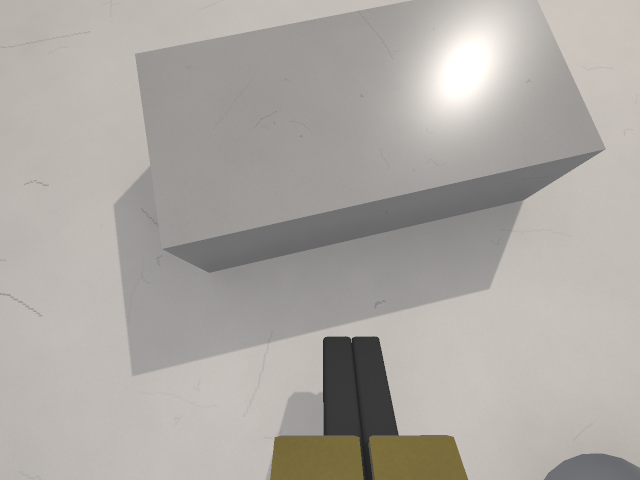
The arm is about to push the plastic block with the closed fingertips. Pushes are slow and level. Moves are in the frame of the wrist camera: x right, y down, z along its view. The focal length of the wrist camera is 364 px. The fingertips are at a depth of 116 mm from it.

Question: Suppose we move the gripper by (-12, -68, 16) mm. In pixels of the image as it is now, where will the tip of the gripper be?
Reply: (314, 153)

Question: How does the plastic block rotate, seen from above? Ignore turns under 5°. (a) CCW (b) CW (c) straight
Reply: b
